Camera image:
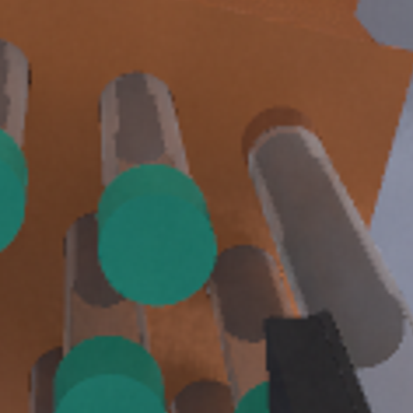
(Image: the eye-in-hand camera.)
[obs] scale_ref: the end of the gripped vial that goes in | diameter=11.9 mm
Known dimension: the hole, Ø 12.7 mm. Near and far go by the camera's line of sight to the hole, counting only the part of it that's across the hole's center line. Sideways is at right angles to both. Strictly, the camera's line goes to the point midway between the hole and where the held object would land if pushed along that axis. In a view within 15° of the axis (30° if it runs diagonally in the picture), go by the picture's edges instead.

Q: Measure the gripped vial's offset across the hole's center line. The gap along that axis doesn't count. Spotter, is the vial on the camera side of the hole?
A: Yes

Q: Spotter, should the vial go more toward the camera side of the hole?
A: No
